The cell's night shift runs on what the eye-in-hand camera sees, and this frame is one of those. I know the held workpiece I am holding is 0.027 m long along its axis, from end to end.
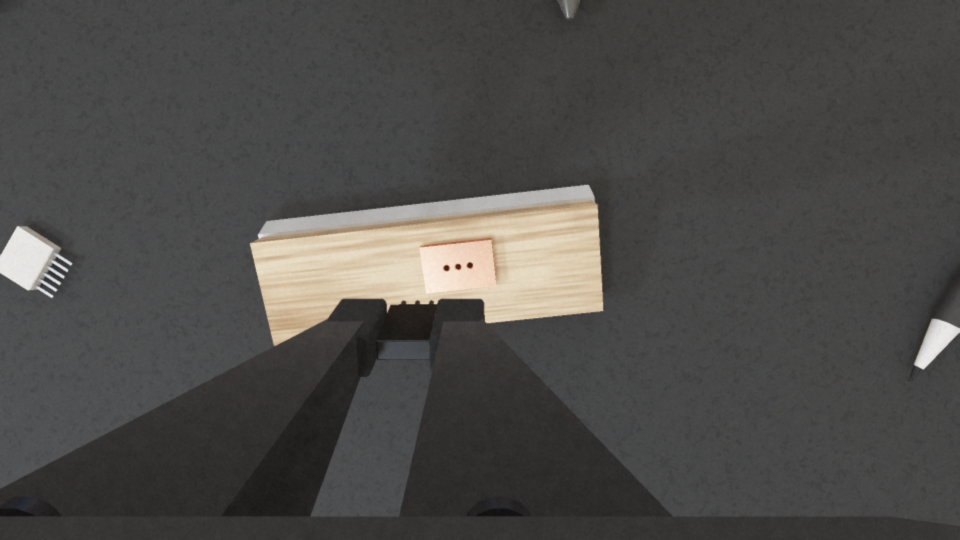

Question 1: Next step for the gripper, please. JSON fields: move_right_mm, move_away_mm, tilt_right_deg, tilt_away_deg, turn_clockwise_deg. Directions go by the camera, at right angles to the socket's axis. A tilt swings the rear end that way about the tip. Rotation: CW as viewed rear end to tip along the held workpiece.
{"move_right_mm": 8.3, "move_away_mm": -4.8, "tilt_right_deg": -1, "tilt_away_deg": -2, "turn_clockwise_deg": -6}

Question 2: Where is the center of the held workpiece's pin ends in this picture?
[417, 302]

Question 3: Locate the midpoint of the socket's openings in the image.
[458, 267]

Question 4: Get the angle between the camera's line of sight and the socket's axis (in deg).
15.6

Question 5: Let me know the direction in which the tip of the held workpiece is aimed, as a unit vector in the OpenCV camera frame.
[-0.01, -0.31, 0.95]

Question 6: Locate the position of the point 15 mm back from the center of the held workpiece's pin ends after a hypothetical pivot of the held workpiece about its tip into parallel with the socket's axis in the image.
[410, 324]

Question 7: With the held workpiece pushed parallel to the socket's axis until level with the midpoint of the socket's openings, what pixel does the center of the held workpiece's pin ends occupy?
[427, 275]

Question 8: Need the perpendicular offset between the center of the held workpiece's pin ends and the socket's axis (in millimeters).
9.6
